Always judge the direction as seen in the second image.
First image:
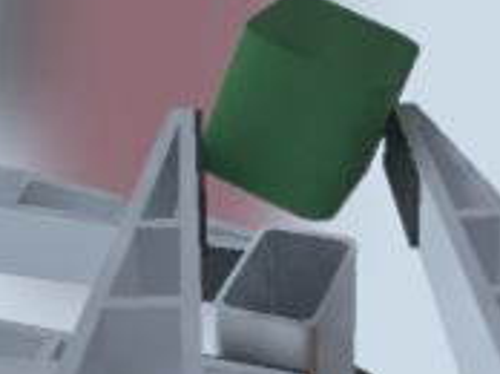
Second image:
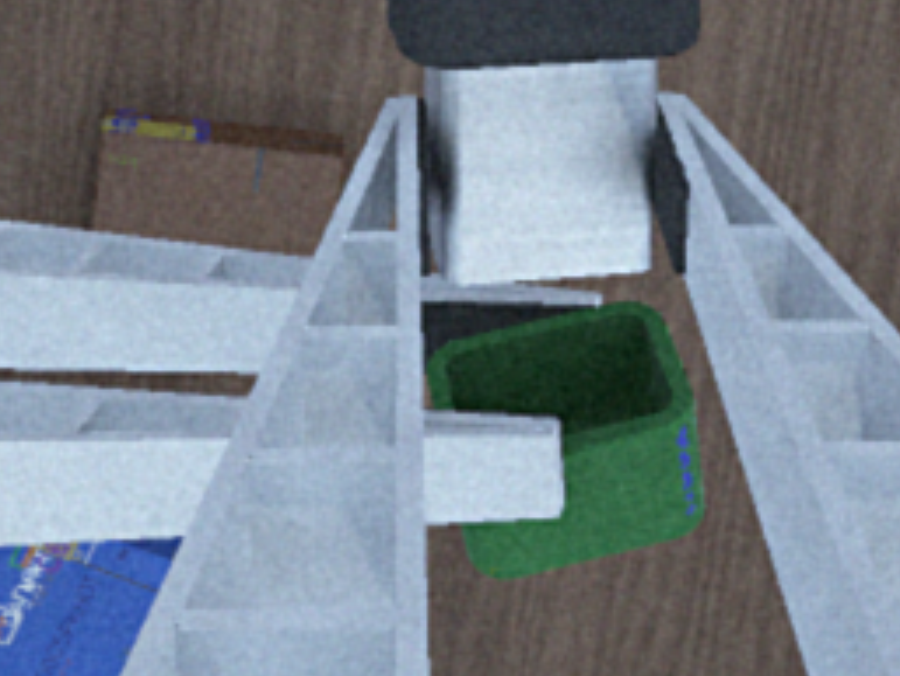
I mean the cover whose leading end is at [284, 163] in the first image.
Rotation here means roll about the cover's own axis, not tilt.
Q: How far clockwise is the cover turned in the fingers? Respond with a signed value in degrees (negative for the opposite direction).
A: -22
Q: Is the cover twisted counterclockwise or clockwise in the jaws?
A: counterclockwise
